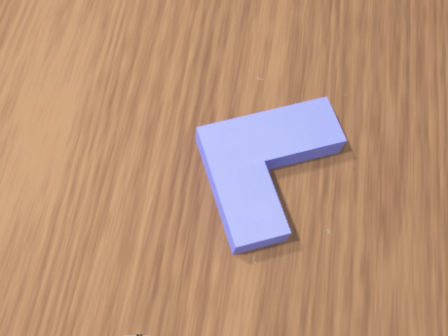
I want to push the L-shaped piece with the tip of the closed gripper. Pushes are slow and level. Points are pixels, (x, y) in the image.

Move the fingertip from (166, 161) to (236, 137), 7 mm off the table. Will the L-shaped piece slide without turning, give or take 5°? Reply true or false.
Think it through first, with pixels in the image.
In the image, it goes mostly right.
The center of mass is at (262, 162).
The push's line passes above the center of mass.
Pushing right, above the center of mass, turns it clockwise.
Answer: false
